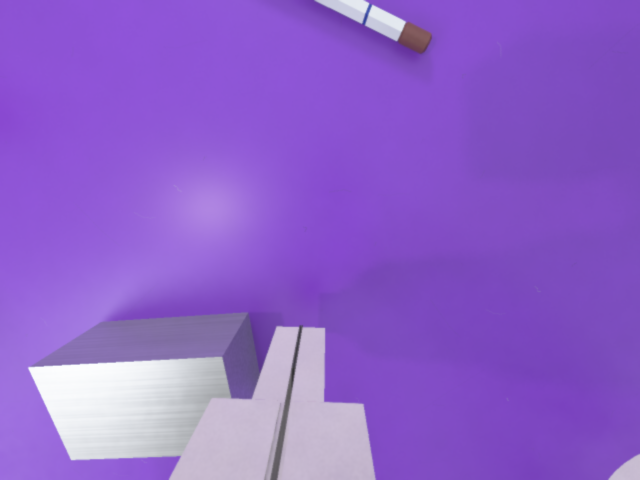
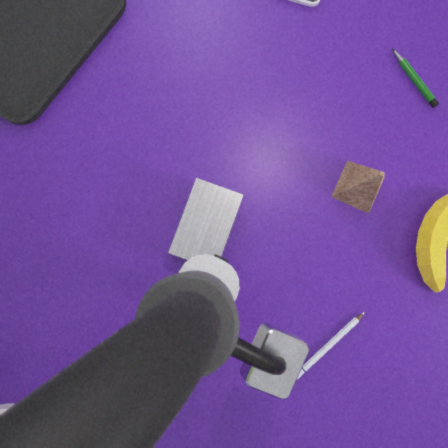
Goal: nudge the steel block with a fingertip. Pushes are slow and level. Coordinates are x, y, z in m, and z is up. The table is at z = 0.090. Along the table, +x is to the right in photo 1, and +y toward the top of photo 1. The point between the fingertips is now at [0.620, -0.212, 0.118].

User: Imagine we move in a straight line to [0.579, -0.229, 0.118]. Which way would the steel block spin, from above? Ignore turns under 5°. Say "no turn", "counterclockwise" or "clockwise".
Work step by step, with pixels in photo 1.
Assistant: The push goes from [301, 347] to [215, 377].
In photo 1, it goes mostly left.
The center of mass is at [165, 381]. Projected to the push's height, it's at [151, 399].
The push's line passes through the center of mass.
Pushing left, through the center of mass, slides it with almost no turn.
Answer: no turn

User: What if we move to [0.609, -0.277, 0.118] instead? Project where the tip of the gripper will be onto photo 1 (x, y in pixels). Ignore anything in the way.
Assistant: [281, 454]

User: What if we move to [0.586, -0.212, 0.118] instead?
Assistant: [225, 346]

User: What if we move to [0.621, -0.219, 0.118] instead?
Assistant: [303, 361]

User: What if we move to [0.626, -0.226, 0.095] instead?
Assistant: [316, 342]

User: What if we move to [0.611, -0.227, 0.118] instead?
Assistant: [282, 375]
